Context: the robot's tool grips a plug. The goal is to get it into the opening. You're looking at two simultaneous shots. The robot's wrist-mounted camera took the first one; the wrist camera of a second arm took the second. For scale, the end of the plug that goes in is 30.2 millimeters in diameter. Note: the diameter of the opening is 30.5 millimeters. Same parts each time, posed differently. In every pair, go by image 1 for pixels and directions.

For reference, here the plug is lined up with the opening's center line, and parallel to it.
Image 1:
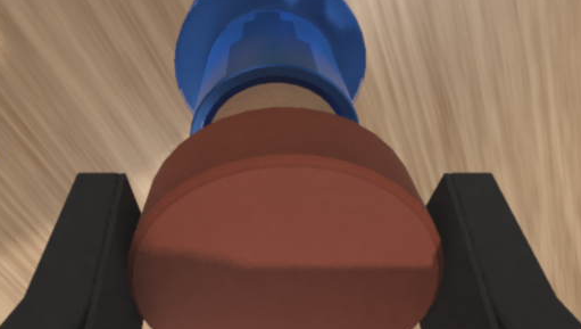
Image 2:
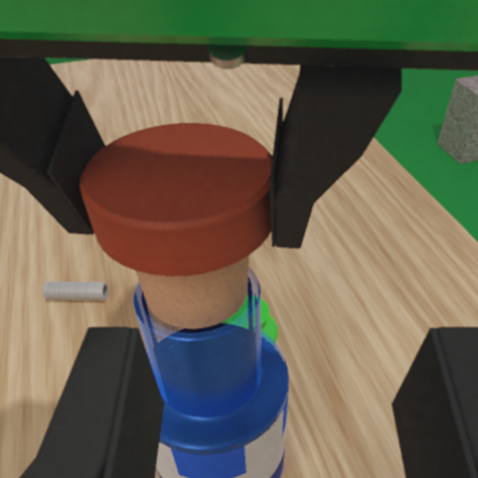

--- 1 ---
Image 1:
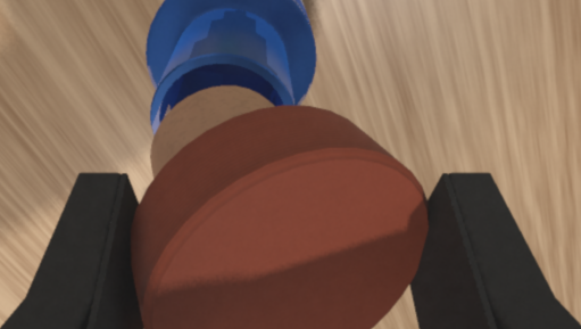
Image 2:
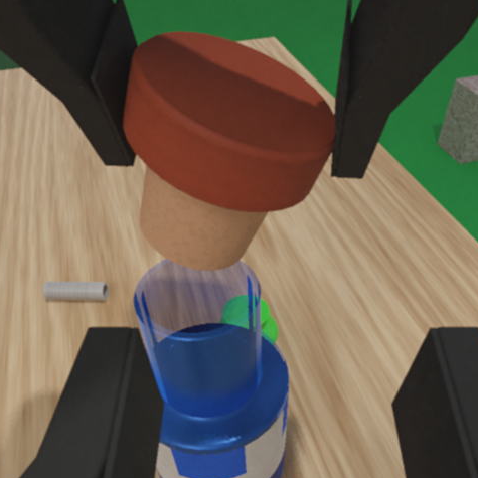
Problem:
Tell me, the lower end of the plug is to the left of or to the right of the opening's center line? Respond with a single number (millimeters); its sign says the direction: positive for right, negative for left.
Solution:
0.0

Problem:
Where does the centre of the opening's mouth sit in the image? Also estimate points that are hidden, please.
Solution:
[223, 124]

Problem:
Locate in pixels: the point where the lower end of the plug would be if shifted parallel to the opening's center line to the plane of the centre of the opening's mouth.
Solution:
[225, 110]

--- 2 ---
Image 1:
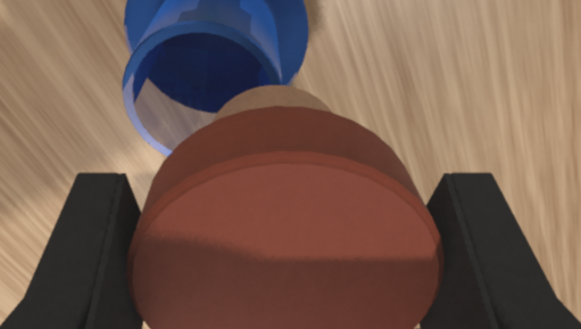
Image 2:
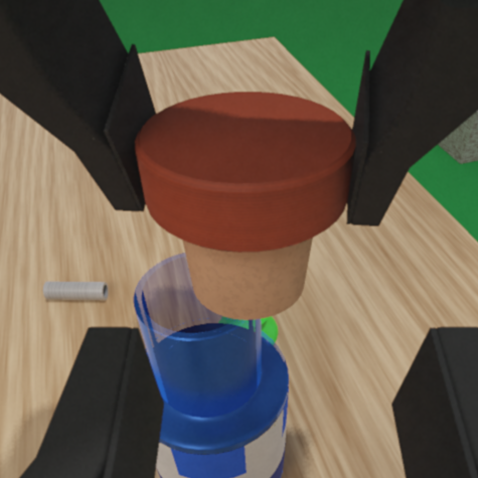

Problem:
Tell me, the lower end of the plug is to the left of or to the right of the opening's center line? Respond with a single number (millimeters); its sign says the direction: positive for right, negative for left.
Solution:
15.7

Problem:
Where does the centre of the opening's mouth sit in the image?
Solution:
[203, 101]

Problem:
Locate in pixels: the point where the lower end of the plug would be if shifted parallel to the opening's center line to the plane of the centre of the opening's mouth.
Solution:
[272, 122]

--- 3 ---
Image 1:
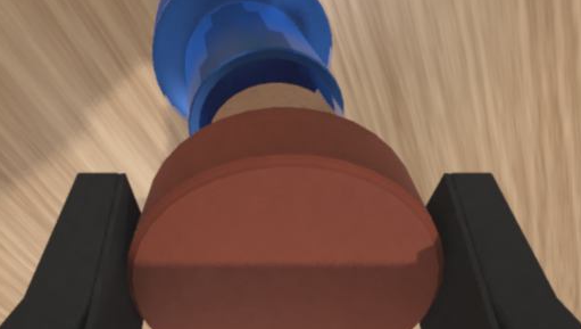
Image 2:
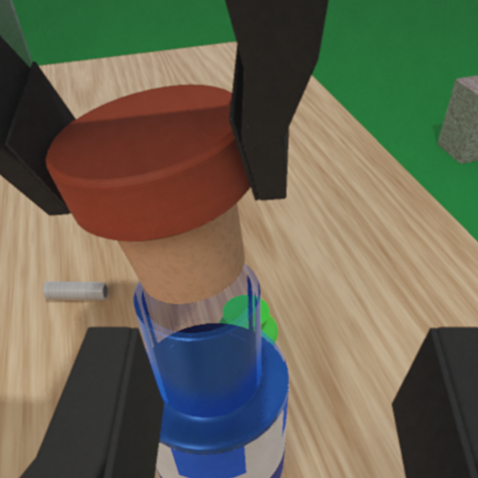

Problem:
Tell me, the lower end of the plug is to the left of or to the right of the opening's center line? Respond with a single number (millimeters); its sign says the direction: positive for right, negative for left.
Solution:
-0.1

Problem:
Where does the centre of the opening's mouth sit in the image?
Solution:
[268, 124]

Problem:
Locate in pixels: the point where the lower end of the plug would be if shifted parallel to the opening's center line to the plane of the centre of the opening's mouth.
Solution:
[267, 125]

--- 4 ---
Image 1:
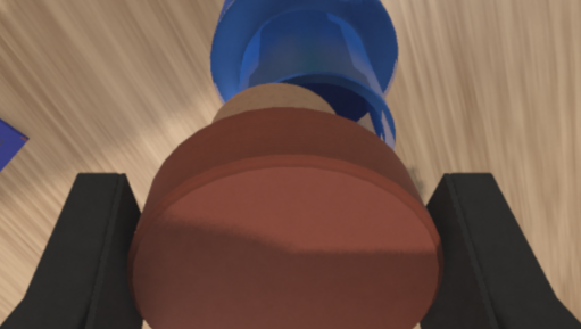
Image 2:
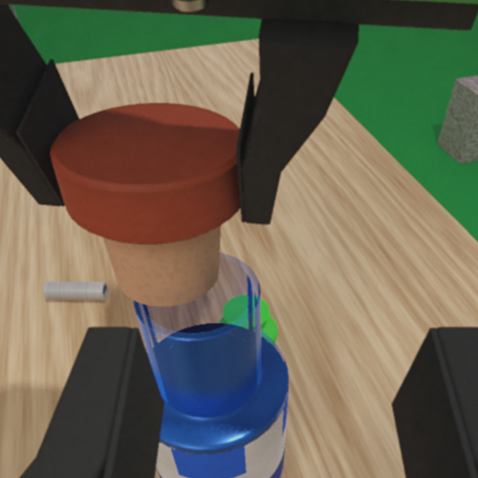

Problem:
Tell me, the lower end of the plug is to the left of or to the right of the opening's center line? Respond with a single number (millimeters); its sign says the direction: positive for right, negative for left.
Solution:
-7.8

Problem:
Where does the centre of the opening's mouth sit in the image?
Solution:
[312, 147]

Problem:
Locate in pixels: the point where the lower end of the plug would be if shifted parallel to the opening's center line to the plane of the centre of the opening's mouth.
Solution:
[275, 136]
